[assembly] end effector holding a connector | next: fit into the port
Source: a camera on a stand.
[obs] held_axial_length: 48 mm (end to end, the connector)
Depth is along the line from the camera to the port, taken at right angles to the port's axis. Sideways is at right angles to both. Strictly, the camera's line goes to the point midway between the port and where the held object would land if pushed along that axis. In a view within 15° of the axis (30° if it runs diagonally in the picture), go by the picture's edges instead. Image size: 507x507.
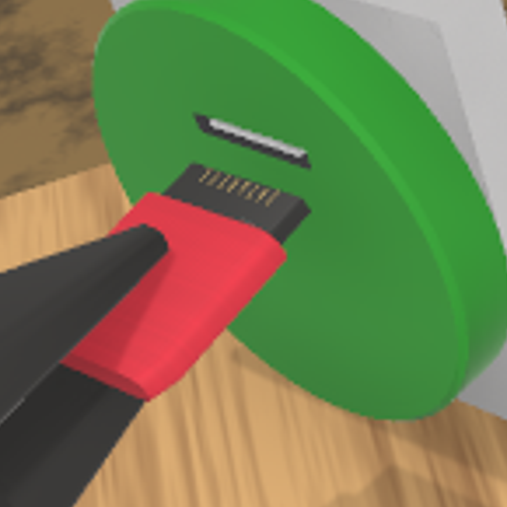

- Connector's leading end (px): (250, 186)
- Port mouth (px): (251, 140)
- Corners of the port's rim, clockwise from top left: (192, 111), (305, 150), (312, 171), (199, 131)
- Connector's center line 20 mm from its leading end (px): (184, 259)
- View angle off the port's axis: 63.1°
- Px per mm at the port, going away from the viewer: 2.3
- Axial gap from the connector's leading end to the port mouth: 0.0087 m
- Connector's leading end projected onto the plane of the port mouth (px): (282, 161)
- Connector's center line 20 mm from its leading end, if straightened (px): (175, 244)
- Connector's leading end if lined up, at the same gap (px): (219, 164)
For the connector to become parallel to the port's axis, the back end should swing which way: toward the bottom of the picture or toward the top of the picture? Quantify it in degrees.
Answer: 9.3° up
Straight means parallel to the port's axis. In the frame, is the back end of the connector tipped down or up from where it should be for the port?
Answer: down
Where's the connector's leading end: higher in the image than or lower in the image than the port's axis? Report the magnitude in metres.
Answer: 0.0072 m lower
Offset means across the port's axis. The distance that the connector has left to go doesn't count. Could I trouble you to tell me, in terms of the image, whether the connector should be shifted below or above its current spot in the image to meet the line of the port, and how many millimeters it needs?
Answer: Above, 7.2 mm
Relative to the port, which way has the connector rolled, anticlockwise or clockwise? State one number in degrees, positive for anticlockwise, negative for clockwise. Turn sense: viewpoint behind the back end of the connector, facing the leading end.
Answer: +1.9
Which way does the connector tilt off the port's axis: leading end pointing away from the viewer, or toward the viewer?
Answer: Toward
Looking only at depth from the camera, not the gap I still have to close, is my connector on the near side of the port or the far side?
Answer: It's on the near side.
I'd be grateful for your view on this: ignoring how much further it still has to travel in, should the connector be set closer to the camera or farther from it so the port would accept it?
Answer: farther
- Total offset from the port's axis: 0.0087 m
